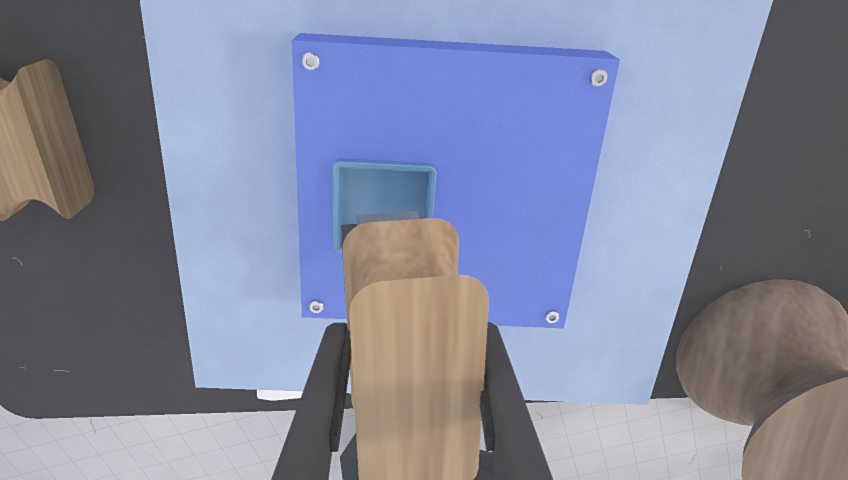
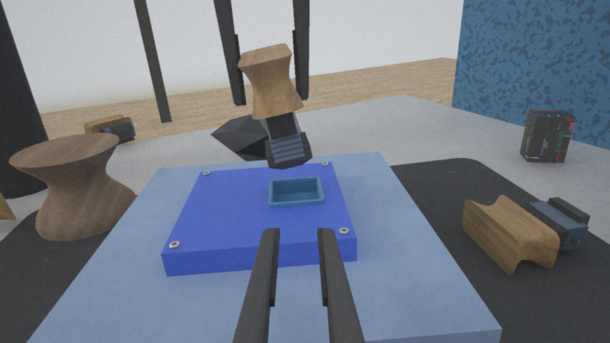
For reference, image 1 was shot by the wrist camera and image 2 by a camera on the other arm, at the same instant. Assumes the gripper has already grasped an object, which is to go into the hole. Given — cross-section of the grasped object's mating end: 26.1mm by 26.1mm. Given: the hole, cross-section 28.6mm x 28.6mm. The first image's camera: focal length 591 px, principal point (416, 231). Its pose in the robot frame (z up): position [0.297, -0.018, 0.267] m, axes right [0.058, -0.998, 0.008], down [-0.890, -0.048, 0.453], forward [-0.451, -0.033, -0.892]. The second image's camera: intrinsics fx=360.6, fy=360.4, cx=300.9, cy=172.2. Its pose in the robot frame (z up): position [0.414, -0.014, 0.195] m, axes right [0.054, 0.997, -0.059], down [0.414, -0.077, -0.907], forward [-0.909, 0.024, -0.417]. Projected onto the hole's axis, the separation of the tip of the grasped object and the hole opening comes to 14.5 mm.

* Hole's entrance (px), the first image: (383, 211)
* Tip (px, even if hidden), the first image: (384, 251)
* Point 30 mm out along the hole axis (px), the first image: (378, 257)
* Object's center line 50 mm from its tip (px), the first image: (408, 350)
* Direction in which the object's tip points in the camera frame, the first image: [-0.16, -0.43, 0.89]
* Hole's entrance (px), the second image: (295, 188)
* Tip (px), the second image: (291, 163)
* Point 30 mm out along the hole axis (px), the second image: (292, 143)
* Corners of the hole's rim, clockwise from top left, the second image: (272, 180), (316, 177), (320, 198), (271, 202)
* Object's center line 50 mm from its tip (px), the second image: (271, 83)
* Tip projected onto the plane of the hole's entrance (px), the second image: (293, 184)
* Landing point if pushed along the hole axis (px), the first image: (386, 230)
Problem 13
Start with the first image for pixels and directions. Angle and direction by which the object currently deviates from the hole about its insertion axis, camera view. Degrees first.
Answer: 3° counterclockwise
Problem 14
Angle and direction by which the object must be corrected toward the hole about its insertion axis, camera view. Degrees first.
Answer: 3° clockwise
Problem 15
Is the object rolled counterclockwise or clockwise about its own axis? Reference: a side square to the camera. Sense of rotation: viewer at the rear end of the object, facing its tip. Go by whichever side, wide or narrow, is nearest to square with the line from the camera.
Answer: Clockwise
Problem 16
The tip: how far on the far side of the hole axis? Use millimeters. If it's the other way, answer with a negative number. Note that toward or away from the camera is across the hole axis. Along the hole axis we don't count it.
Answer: +6.6
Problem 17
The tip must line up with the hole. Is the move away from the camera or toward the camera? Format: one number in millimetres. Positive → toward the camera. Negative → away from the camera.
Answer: +6.6
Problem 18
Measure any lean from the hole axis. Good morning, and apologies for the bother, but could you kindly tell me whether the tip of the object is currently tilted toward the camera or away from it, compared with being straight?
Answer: Away
